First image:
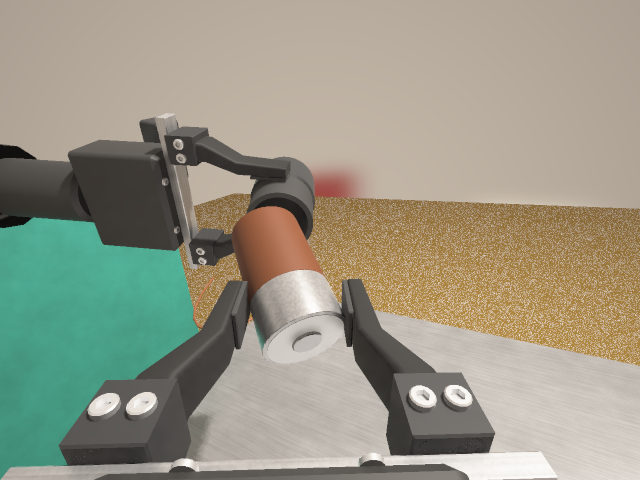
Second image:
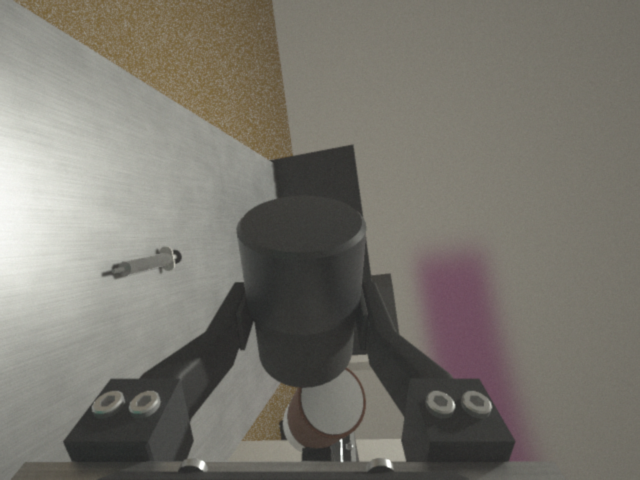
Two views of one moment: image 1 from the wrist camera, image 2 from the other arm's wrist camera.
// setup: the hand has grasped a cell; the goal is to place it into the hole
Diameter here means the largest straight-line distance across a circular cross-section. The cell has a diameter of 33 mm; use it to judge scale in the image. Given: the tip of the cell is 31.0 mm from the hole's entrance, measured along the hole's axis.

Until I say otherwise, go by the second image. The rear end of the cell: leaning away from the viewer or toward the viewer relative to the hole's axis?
away

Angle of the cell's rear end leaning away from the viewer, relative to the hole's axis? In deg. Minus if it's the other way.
20

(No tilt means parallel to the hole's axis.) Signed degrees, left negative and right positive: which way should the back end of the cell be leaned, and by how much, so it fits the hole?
+11°

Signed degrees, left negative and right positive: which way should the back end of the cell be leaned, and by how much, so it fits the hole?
+11°

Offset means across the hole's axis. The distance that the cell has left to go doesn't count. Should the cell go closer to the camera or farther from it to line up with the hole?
Farther
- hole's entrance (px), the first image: (279, 223)
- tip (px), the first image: (265, 233)
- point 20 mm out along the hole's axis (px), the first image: (276, 242)
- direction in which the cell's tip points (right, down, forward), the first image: [-0.36, -0.66, 0.66]
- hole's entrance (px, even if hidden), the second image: (305, 345)
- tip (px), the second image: (332, 397)
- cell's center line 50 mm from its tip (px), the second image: (313, 418)
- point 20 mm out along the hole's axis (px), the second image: (306, 375)
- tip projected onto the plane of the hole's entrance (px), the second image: (334, 353)
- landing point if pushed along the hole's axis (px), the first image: (271, 205)

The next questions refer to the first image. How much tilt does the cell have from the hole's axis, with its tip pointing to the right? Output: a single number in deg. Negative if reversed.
-22

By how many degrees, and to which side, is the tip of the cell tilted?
22° to the left
